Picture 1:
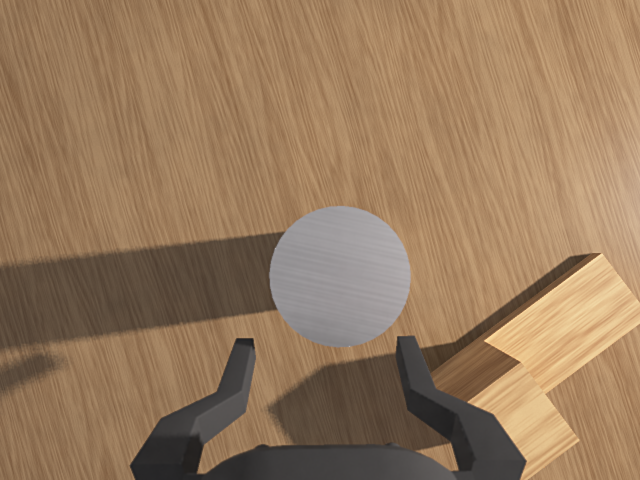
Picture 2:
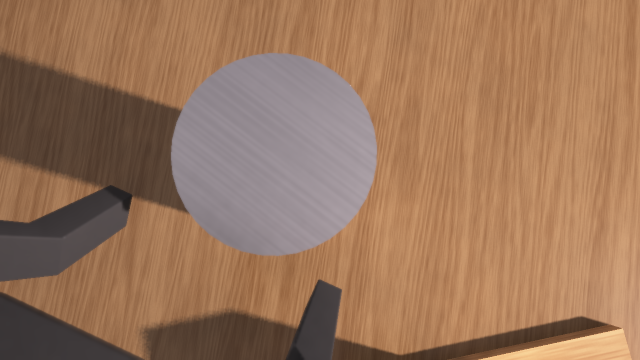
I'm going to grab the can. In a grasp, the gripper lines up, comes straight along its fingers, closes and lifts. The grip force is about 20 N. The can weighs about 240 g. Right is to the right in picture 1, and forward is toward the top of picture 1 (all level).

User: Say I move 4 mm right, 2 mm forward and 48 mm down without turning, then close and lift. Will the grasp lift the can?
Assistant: No

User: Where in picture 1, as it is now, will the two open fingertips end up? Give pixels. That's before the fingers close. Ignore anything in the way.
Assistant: (276, 322) and (387, 320)
